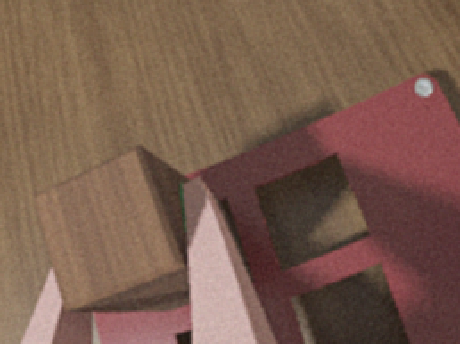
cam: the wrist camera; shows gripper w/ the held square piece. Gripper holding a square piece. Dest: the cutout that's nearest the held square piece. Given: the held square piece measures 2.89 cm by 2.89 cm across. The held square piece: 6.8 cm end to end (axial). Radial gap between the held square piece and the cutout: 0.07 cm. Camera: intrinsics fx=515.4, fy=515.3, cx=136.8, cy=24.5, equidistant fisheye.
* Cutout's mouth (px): (197, 253)
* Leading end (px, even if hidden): (196, 255)
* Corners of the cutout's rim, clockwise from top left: (145, 225), (227, 197), (254, 281), (166, 308)
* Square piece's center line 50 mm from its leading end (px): (134, 238)
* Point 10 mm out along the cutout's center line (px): (189, 250)
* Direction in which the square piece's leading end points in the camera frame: [0.41, 0.48, 0.78]
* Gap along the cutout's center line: 1.9 mm
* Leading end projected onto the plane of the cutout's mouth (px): (198, 256)
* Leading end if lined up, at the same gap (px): (196, 252)
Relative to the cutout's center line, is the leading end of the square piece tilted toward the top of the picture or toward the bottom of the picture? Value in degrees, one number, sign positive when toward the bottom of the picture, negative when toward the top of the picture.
-1
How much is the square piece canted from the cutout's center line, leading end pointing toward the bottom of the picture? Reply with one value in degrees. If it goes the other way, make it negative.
-1
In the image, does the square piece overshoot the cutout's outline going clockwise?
No.
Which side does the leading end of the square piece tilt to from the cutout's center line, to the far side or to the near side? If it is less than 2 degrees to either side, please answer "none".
none
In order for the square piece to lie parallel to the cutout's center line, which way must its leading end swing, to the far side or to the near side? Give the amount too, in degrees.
Far side, 1 degree
